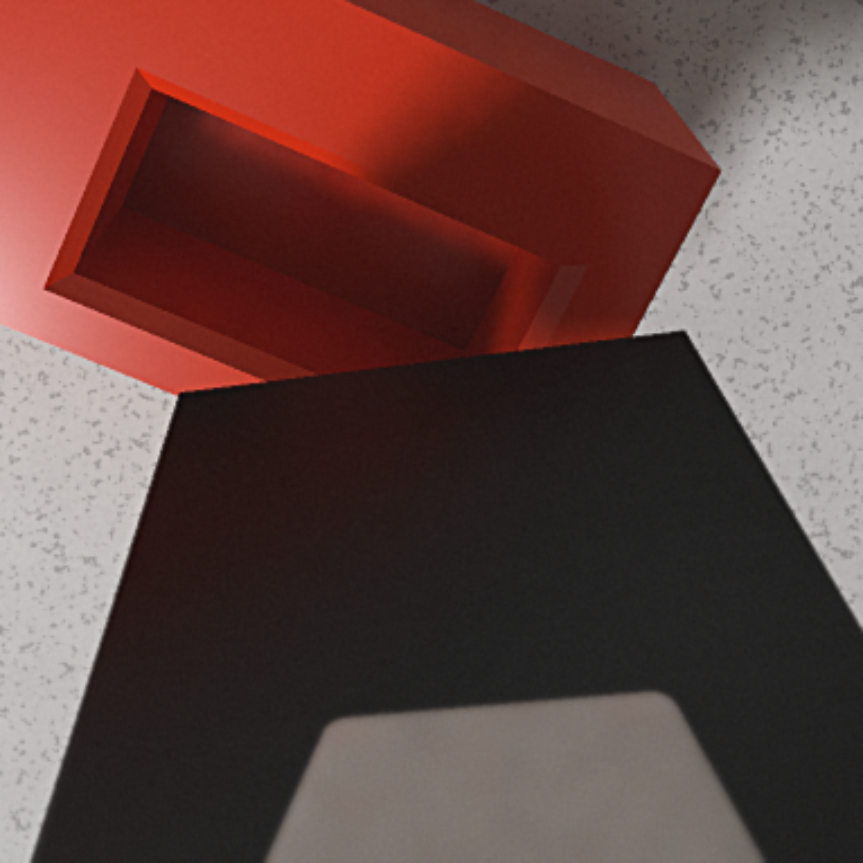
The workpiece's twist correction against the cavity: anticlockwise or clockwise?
The twist correction is clockwise.
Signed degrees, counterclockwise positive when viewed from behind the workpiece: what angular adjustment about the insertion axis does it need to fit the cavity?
-31
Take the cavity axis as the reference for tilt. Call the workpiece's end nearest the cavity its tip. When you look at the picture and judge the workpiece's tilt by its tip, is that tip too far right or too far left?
The tip is too far left.
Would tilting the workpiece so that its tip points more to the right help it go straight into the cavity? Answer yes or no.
yes
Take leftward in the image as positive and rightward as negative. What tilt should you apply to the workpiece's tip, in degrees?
-3°
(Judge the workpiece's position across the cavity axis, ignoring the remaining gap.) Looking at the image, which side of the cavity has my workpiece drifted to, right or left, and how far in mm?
Right, 14.1 mm
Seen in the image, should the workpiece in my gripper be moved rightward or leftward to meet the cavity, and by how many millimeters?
Leftward, 14.1 mm
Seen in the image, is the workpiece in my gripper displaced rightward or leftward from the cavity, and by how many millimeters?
Rightward, 14.1 mm
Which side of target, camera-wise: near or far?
Far.
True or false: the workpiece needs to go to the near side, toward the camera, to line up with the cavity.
True
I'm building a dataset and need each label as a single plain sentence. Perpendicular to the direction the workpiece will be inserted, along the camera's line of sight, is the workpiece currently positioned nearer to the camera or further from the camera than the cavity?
It is positioned further from the camera.
